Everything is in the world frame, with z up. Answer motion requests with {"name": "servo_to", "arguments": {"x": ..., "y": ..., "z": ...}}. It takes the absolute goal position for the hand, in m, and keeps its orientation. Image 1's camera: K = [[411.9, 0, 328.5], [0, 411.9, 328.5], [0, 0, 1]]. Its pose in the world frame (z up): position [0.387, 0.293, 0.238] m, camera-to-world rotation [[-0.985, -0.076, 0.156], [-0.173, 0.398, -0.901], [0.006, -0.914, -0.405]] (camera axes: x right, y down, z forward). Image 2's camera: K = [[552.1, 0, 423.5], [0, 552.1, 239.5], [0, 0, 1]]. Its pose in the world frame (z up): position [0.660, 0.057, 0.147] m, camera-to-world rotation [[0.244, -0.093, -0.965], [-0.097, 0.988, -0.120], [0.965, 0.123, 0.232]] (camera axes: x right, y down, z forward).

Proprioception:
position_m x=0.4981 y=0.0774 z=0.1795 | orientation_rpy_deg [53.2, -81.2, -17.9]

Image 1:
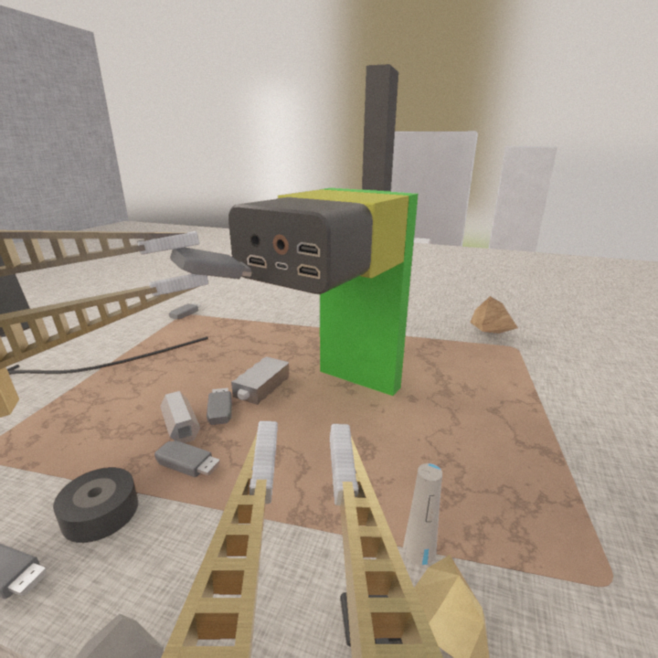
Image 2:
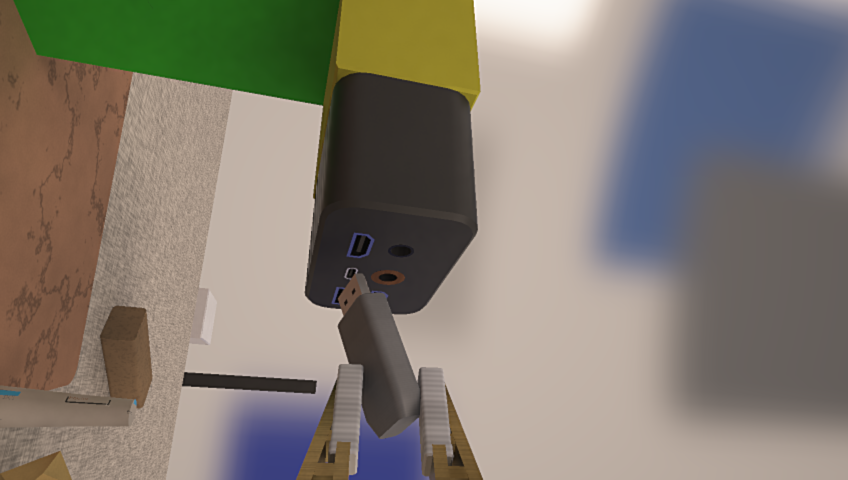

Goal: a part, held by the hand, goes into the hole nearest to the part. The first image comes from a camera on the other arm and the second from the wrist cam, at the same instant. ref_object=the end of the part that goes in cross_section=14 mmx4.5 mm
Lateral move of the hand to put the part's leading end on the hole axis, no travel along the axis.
{"name": "servo_to", "arguments": {"x": 0.5004, "y": 0.0764, "z": 0.1812}}
